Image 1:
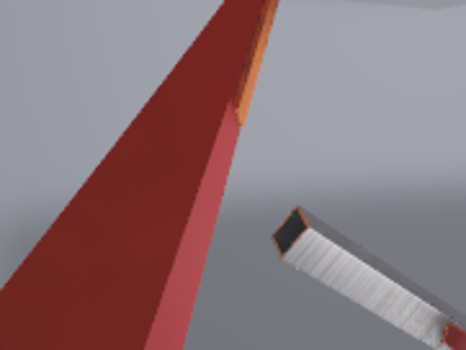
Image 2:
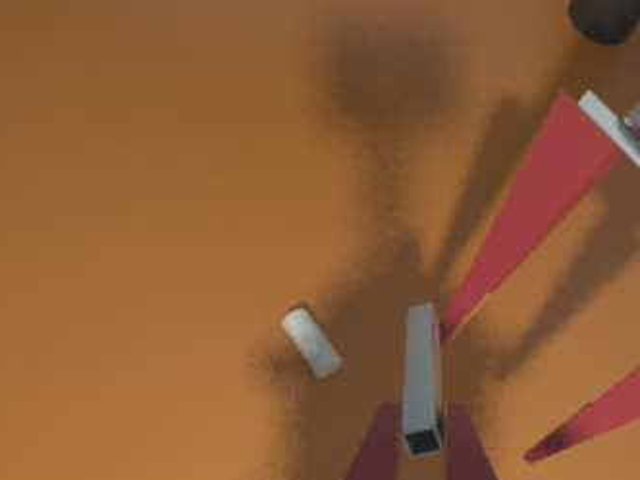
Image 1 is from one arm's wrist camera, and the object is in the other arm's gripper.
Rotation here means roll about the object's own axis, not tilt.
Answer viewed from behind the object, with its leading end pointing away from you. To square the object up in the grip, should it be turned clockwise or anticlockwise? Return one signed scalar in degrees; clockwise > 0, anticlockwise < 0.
+17.4
